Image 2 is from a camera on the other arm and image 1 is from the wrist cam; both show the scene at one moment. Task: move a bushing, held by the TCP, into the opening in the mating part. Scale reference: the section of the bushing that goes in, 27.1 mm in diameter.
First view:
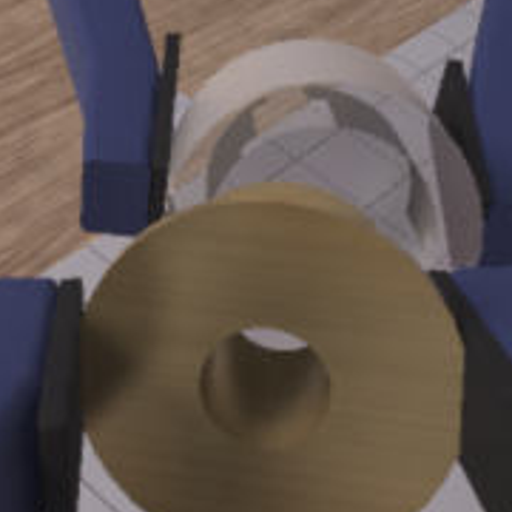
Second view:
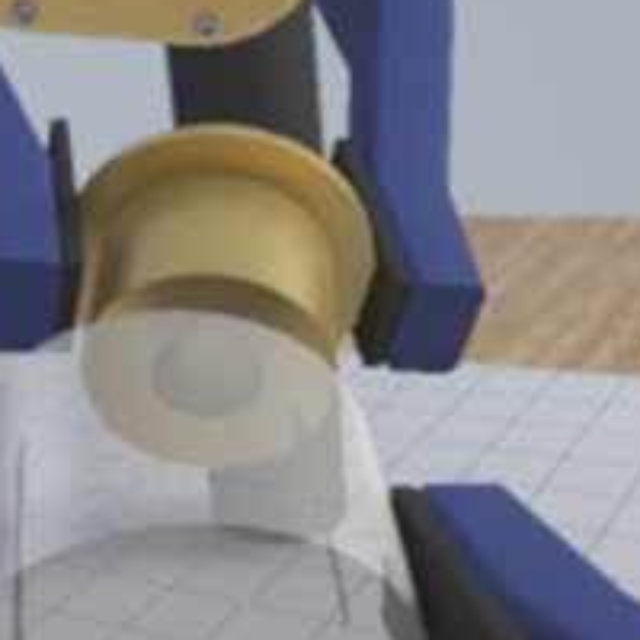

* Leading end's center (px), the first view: [281, 298]
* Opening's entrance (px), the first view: [321, 235]
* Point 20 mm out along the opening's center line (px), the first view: [340, 304]
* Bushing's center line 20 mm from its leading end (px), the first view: [266, 383]
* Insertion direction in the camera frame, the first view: [0.06, -0.27, 0.96]
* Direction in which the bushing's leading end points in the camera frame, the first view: [0.20, -0.25, 0.95]
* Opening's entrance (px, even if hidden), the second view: [163, 470]
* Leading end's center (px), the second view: [207, 376]
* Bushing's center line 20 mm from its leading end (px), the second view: [214, 265]
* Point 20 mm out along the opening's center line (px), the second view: [150, 338]
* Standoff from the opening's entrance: 15.9 mm
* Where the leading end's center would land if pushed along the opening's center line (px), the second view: [223, 484]
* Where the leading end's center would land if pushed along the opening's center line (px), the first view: [272, 244]

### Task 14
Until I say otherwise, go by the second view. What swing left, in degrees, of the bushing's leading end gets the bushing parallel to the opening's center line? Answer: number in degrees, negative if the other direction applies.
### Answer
-8

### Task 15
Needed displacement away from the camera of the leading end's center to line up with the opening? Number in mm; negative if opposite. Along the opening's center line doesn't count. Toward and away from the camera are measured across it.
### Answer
-2.7

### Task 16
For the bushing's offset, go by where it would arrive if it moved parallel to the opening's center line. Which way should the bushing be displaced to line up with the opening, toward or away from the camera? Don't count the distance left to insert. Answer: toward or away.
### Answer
toward

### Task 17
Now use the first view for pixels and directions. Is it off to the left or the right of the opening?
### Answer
left
